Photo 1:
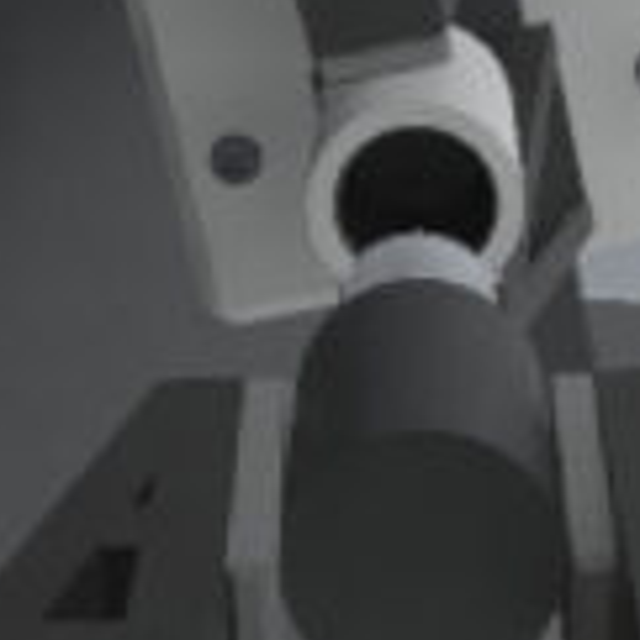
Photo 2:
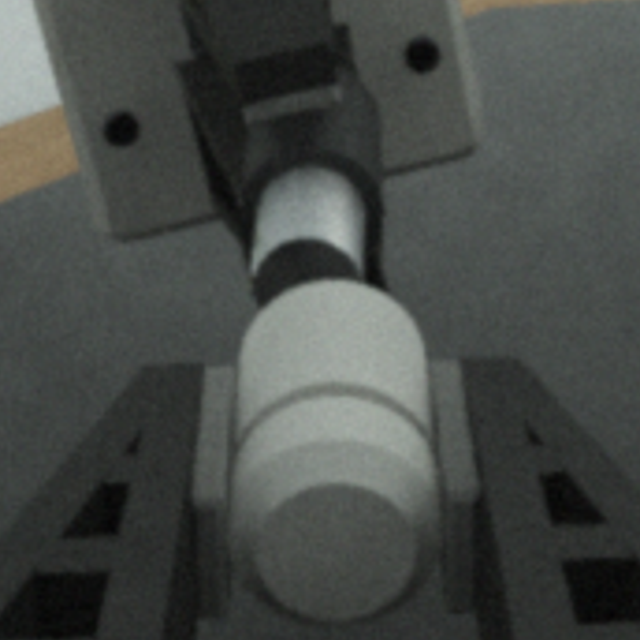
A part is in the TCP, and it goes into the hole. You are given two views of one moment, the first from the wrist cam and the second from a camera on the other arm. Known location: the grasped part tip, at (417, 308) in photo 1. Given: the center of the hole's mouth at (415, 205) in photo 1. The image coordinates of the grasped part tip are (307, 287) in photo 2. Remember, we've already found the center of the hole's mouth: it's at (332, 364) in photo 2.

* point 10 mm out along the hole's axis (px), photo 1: (416, 255)
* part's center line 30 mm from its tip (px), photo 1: (421, 513)
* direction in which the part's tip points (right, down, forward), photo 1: [-0.03, -0.22, 0.97]
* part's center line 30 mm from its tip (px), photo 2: (315, 147)
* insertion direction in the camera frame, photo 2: [0.04, 0.35, -0.93]
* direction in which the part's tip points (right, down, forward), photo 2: [0.02, 0.36, -0.93]
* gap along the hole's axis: 13.8 mm
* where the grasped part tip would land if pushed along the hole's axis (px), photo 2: (306, 369)
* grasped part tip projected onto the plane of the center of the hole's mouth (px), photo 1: (416, 234)
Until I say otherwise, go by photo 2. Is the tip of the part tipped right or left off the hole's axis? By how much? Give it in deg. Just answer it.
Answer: left, 1.1 degrees
